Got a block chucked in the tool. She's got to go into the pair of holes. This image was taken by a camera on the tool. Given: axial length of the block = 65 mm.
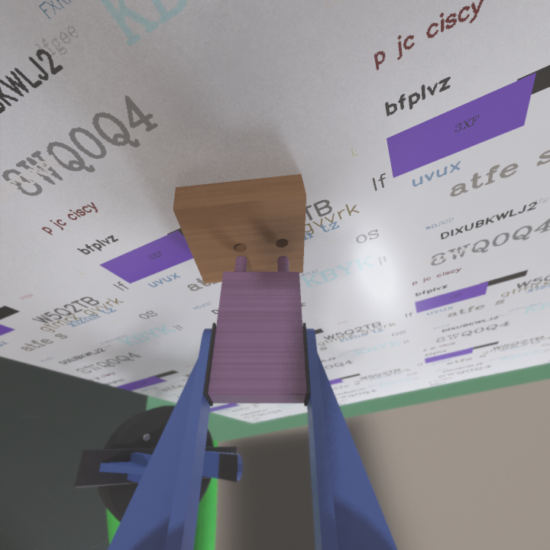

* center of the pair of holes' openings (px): x=261, y=245
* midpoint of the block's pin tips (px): x=262, y=258
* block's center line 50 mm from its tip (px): x=259, y=358
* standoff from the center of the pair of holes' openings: 4.0 mm
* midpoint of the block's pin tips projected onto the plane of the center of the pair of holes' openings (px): x=261, y=252

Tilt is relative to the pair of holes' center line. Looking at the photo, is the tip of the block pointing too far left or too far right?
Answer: It's pointing too far right.

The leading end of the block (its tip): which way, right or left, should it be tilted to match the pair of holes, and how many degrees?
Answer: Left, 6°

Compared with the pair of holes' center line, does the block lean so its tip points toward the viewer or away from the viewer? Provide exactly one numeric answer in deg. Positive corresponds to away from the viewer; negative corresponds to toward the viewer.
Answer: 3

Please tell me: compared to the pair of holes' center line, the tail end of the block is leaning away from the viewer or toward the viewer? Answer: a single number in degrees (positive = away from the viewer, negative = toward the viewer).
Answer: -3

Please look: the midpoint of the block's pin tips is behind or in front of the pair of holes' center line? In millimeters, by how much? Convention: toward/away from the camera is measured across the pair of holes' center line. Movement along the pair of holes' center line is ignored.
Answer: behind, 5.0 mm

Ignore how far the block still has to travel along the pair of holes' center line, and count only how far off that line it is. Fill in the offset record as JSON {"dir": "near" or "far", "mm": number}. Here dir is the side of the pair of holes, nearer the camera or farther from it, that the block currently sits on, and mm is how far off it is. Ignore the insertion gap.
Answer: {"dir": "far", "mm": 5.0}
